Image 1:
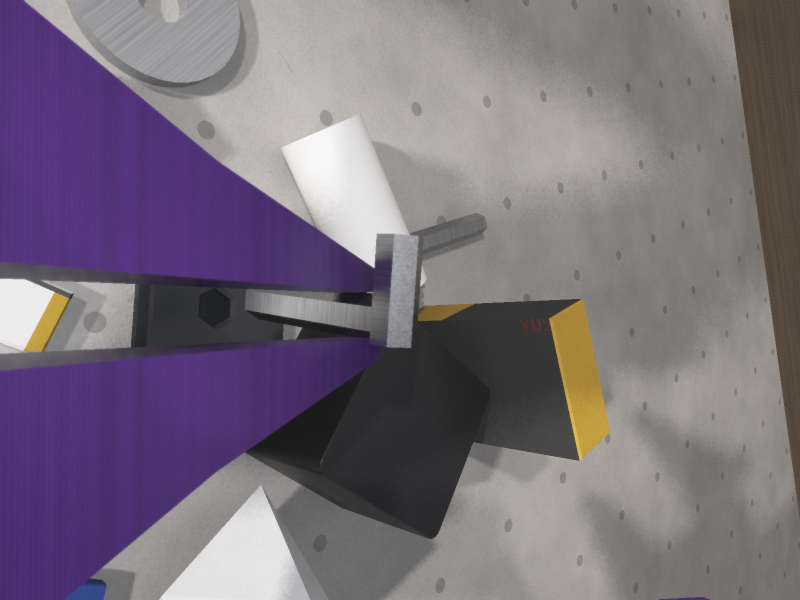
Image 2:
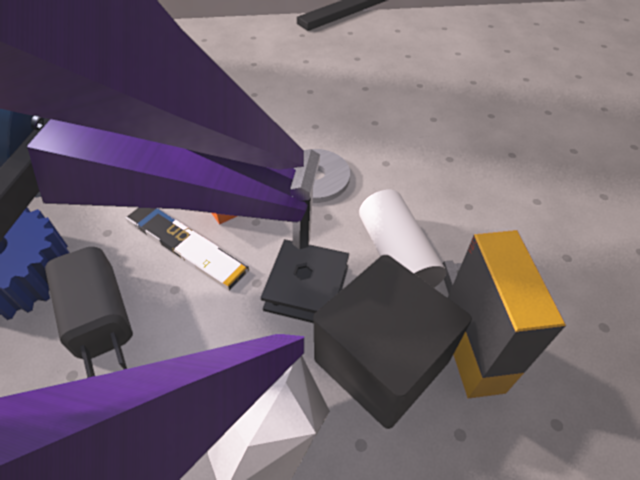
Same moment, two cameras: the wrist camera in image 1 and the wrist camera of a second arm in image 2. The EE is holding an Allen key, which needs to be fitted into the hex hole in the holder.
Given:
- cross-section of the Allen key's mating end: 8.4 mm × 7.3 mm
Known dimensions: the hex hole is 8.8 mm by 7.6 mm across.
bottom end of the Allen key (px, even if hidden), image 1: (258, 300)
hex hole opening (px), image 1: (217, 307)
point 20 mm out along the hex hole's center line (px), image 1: (258, 304)
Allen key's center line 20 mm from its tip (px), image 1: (315, 308)
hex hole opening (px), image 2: (304, 271)
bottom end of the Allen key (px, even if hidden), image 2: (301, 242)
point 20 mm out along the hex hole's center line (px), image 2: (302, 246)
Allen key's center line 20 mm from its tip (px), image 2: (302, 217)
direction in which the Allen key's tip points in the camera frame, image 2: [-0.05, 0.51, 0.86]
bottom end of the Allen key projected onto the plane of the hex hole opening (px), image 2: (302, 269)
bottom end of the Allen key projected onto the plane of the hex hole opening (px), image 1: (214, 303)
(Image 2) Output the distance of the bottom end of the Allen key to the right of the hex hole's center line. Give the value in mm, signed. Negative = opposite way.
-1
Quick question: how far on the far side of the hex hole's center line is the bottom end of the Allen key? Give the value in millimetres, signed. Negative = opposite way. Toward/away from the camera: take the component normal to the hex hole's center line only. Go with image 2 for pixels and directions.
1
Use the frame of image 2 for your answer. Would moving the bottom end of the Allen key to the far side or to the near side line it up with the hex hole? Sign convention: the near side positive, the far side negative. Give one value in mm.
1
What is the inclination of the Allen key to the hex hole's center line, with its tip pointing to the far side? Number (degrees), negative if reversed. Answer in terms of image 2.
8
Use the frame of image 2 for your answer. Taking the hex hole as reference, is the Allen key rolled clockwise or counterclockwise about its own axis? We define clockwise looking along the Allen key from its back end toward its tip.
counterclockwise
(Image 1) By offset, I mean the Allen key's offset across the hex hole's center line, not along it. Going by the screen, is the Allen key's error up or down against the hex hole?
The error is up on the screen.
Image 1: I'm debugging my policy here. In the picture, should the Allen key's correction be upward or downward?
Downward
